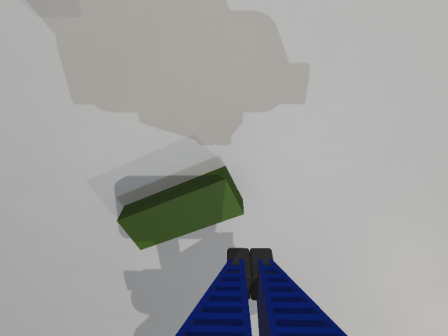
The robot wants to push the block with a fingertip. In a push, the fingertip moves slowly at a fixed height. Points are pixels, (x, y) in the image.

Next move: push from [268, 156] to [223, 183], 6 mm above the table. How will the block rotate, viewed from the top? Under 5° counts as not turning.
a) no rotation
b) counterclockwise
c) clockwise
a

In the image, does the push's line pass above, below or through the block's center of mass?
Through it

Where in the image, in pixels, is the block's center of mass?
[181, 209]

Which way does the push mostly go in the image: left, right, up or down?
left
